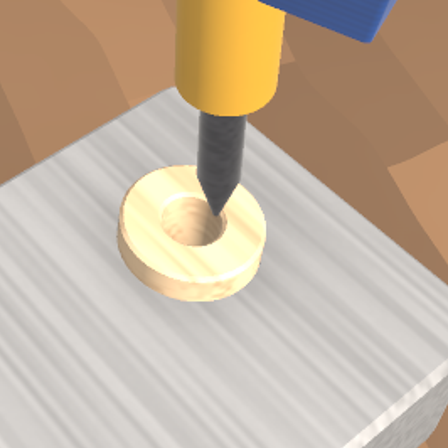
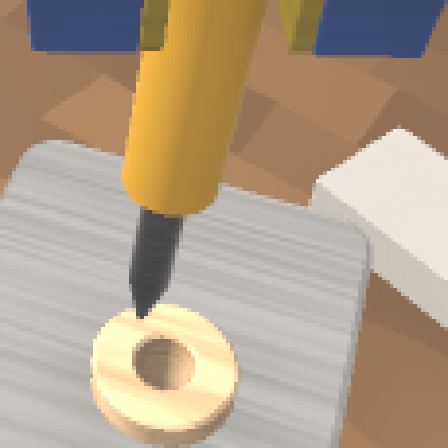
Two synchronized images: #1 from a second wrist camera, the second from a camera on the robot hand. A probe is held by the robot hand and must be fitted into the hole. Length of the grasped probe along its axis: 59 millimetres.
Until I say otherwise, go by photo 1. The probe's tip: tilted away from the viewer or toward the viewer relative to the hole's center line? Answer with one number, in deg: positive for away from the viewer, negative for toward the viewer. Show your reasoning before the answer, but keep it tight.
If it were straight, the probe would be seen about 39° from end-on
It's seen about 37° from end-on
Its tail end leans 39 - 37 = 2° toward the viewer, so its tip points away from the viewer
Final answer: +2

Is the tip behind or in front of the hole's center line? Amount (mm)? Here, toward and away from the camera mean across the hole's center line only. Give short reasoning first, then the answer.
Photo 1: tip at x=216, y=213, hole at x=192, y=218
Photo 2: tip at x=140, y=318, hole at x=165, y=361
Let g be the gap along the axis, d the offset away from photo 1's camera, and s the offset to the right in photo 1
s ≈ 2.1 mm
In photo 1 it looks 0.9 mm out along the axis: 0.62 g + 0.78 d - 0.01 s = 0.9
In photo 2 it looks 3.5 mm out along the axis: 0.56 g - 0.72 d - 0.42 s = 3.5
Solving: g = 4.6 mm, d = -2.5 mm
Final answer: In front, 2.5 mm

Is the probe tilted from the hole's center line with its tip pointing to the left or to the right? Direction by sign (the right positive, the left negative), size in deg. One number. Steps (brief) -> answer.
Tip at x=216, y=213
20 mm back along its center line: x=225, y=70
If it were straight, that would be at x=245, y=67
The difference has a component of 18.2 px to the left
At about 12.13 px/mm, that's 18.2 / 12.13 = 1.5 mm
Its tail end leans asin(1.5 / 20) = 4° that way, so its tip points to the right
Final answer: +4

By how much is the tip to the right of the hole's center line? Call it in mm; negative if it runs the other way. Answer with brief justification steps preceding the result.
Tip at x=216, y=213, hole at x=192, y=218
Gap along the axis ≈ 4.7 mm
Pushed straight in, it lands at x=210, y=243
Its miss has a component of 21.9 px to the right
Scale that way ≈ 10.24 px/mm
Offset = 21.9 / 10.24 = 2.1 mm
Final answer: +2.1
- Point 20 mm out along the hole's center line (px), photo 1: x=216, y=80
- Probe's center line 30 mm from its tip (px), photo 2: x=190, y=84
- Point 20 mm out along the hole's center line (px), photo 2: x=187, y=233
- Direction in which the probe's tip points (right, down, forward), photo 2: [-0.05, 0.78, 0.63]
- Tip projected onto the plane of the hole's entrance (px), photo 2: x=136, y=345
